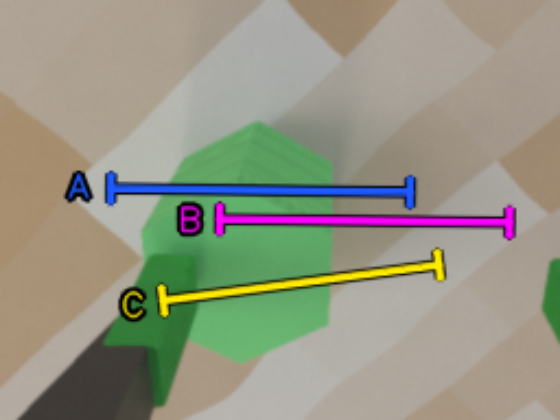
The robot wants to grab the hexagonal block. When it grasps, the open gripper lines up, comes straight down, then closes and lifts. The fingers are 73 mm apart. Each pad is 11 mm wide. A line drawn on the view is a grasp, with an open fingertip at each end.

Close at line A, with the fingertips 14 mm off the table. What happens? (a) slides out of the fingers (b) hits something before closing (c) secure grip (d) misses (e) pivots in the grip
c
